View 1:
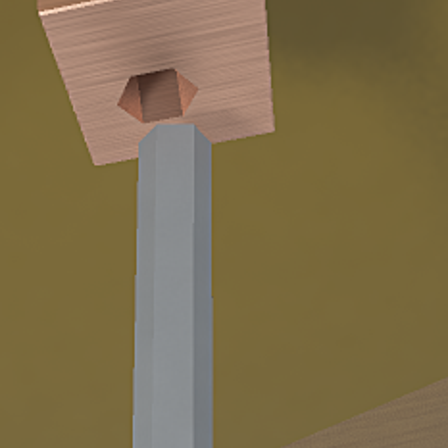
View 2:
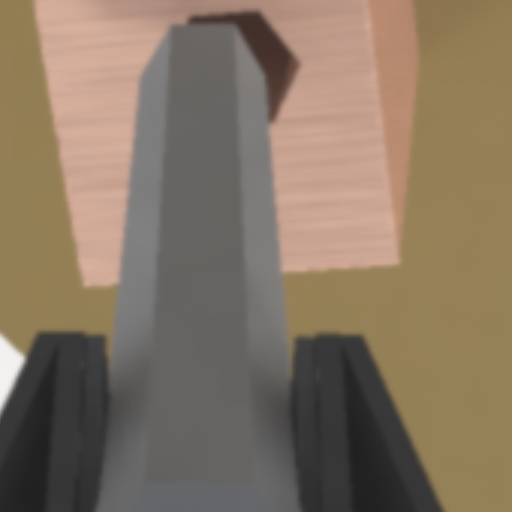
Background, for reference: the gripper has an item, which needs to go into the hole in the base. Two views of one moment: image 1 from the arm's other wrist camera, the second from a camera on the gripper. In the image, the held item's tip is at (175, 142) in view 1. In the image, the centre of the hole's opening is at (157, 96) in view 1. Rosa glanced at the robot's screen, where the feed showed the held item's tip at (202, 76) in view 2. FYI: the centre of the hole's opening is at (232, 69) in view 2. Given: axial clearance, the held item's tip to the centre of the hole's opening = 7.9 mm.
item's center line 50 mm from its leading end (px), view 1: (172, 431)
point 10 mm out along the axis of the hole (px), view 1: (164, 146)
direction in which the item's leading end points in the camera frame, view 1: [0.01, -0.96, 0.29]
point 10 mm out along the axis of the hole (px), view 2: (220, 106)
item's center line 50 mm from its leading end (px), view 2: (200, 270)
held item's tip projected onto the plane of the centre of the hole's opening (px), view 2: (212, 48)
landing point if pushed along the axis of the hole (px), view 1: (169, 104)

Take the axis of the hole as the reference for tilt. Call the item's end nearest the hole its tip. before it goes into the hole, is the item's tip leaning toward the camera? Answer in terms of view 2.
no

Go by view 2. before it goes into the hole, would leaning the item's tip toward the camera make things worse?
no

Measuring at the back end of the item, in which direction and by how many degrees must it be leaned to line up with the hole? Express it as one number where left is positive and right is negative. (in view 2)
+5°

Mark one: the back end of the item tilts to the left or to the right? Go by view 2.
right

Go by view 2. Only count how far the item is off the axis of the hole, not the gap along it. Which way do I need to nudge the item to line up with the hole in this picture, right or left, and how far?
Right, 2.6 mm

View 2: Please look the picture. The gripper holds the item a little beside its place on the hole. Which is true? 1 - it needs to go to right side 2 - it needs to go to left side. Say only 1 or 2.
1

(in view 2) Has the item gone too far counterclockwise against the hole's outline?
No

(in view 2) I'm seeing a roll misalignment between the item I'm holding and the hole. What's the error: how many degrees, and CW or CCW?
8° CW

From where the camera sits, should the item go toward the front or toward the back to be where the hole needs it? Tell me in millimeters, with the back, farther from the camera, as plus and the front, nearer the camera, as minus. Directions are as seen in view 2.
+1.5 mm
